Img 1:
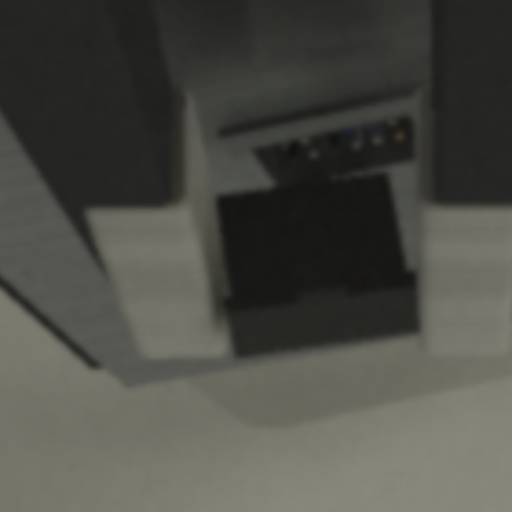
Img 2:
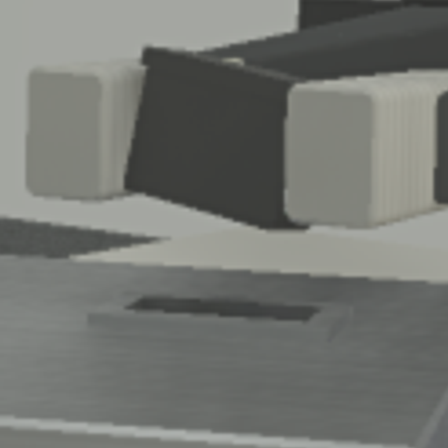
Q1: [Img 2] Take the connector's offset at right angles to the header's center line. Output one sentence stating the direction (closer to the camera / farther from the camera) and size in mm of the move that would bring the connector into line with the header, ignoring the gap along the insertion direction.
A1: Move it 5.4 mm closer to the camera.
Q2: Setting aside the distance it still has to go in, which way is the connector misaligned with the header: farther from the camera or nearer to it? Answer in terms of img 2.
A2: Farther
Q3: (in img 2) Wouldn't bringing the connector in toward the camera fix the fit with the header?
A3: Yes
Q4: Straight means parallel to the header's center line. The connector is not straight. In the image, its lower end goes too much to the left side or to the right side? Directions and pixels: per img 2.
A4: left
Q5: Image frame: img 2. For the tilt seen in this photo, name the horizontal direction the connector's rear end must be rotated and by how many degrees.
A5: Left, 10°
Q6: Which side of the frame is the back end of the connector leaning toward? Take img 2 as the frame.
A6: Right
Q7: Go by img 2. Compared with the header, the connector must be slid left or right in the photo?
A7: Right
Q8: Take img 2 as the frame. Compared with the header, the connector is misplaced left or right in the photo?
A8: Left
